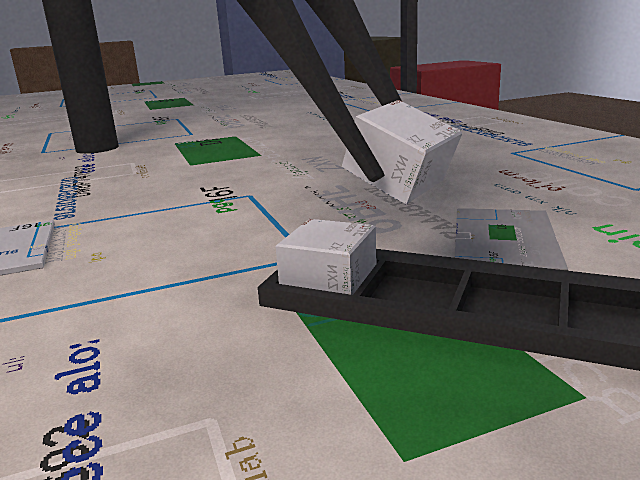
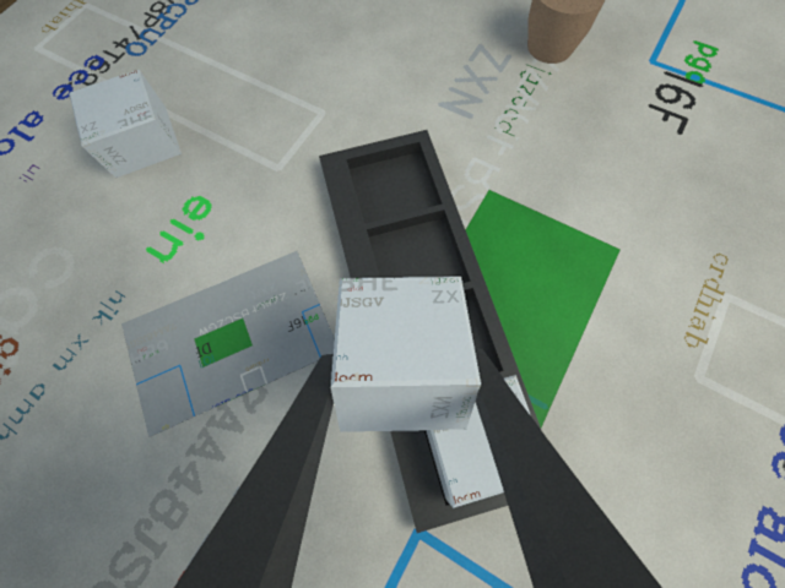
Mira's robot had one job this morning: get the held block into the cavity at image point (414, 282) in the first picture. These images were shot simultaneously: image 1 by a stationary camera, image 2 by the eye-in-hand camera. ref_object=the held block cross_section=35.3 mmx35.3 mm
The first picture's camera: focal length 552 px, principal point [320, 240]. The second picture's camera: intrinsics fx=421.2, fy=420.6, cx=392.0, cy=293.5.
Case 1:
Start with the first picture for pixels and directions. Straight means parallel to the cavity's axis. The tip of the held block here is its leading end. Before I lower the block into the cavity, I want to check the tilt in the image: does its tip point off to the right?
No
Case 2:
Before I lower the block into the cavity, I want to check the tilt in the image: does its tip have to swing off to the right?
Yes
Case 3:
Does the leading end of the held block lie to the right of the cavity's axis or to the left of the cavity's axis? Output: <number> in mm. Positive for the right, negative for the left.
-10
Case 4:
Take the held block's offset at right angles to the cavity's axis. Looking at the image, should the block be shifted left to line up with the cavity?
No
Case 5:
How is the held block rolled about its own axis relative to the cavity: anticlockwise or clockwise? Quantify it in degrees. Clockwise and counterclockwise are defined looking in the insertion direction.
14° clockwise
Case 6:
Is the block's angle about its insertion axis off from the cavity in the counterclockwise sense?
No.
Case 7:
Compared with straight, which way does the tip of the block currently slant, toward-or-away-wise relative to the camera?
Away from the camera
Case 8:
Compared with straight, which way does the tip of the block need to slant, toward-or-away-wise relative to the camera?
Toward the camera
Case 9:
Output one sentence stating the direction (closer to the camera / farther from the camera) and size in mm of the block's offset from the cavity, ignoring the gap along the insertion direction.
The block is 27 mm farther from the camera.
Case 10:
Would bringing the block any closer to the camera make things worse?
No
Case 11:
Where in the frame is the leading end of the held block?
[392, 175]
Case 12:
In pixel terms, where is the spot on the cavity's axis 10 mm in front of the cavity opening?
[414, 262]
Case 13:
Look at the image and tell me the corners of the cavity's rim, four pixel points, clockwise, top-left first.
[385, 260], [464, 270], [448, 309], [359, 295]
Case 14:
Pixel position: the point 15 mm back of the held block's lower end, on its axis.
[402, 146]
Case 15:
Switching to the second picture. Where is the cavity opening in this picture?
[445, 339]
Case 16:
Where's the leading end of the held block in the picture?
[400, 377]
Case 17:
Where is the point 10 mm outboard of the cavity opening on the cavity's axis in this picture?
[447, 333]
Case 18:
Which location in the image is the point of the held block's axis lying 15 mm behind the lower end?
[402, 349]
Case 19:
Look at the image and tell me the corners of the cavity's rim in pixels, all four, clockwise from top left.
[389, 310], [473, 287], [503, 371], [414, 396]
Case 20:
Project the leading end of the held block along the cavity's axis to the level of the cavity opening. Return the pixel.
[402, 393]
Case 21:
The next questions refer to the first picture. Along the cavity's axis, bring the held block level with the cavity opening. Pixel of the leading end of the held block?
[393, 257]
